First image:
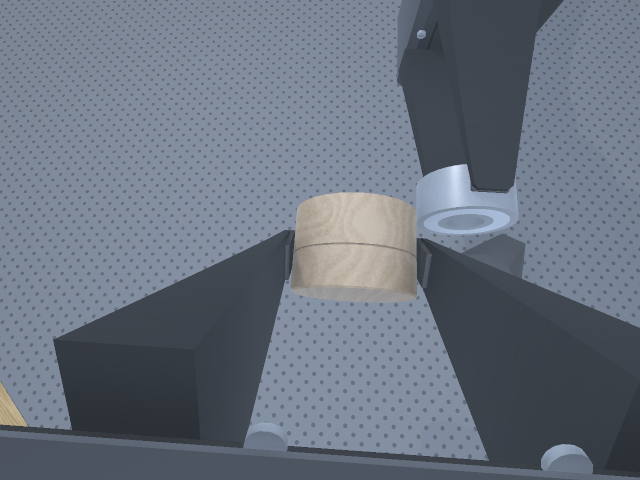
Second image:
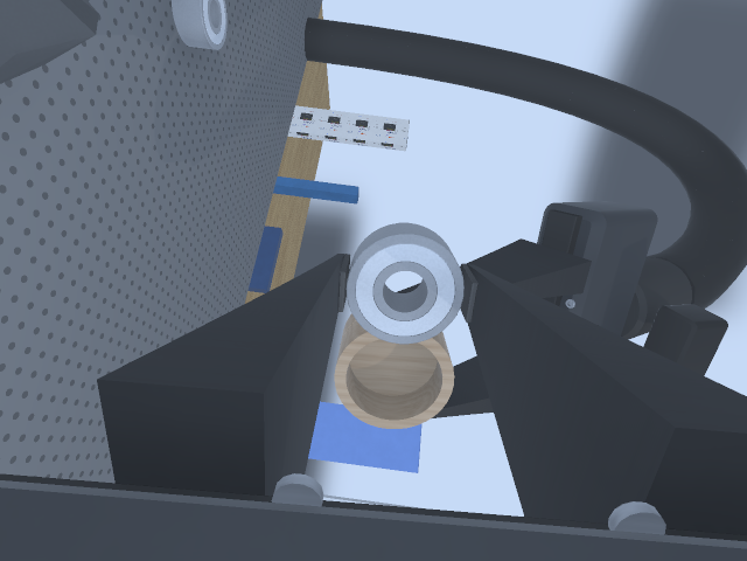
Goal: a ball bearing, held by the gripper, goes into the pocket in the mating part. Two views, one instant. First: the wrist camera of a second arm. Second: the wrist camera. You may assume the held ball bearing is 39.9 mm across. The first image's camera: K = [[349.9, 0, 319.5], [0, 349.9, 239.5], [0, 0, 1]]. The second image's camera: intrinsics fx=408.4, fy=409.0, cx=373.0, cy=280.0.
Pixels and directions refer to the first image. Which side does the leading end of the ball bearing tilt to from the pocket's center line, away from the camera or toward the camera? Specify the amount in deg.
0.0 degrees

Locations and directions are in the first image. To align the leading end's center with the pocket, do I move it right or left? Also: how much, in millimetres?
45.1 mm left

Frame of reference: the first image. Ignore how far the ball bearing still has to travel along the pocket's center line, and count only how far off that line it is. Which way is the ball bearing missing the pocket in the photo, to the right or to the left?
It's missing it to the right.

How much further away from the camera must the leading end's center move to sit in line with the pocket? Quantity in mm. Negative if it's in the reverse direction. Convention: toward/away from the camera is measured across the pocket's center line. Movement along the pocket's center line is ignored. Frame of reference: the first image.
-12.4

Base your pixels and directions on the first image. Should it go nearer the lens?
Yes

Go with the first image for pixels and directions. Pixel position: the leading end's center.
[465, 222]

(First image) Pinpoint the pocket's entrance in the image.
[355, 215]

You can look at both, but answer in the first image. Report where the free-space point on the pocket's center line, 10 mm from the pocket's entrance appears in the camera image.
[356, 193]

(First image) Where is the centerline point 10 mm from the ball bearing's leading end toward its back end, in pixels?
[464, 200]

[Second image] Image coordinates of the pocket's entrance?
[394, 380]

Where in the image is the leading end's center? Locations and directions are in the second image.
[402, 274]

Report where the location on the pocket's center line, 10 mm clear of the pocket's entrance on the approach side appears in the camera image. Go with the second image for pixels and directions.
[394, 394]

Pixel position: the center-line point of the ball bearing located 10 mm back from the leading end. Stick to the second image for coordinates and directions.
[404, 284]

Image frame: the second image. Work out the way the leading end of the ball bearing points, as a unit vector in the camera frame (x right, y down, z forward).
[0.03, -0.34, 0.94]

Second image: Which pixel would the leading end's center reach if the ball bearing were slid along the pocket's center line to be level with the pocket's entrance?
[402, 274]

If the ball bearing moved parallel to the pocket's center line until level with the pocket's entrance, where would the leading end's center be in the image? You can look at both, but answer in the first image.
[465, 223]

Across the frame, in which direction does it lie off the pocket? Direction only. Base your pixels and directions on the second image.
right
